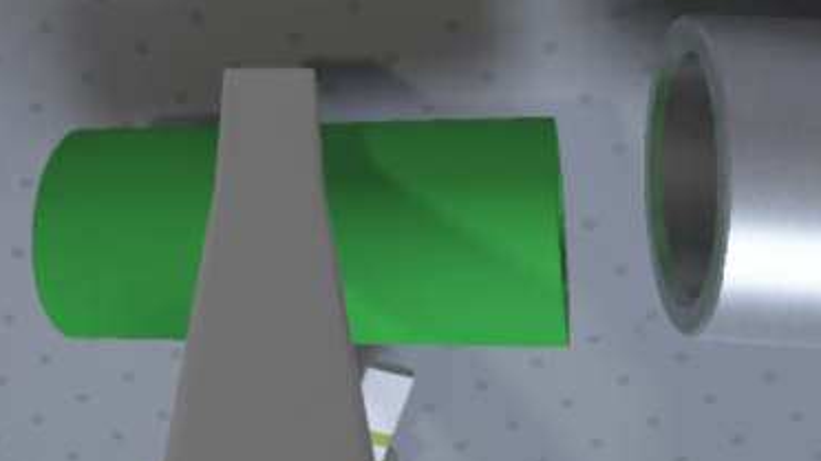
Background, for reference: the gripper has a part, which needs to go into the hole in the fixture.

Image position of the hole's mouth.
[679, 171]
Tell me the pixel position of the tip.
[561, 229]
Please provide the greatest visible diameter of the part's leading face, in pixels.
231
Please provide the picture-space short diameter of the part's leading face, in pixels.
8
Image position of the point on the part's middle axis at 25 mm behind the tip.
[332, 230]
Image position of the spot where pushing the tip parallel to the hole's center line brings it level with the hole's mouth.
[661, 235]
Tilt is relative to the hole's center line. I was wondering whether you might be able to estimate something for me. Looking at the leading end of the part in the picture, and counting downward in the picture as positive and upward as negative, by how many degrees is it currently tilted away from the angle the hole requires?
-3.9°
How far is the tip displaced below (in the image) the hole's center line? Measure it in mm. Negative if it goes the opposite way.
7
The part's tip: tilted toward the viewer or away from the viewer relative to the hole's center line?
toward
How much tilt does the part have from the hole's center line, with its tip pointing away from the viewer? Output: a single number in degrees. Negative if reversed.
-11.2
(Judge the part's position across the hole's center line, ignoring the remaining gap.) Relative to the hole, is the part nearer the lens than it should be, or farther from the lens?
Farther
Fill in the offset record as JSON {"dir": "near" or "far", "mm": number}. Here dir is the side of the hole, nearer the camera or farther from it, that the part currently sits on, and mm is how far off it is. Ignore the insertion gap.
{"dir": "far", "mm": 8}
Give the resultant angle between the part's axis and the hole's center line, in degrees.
11.9
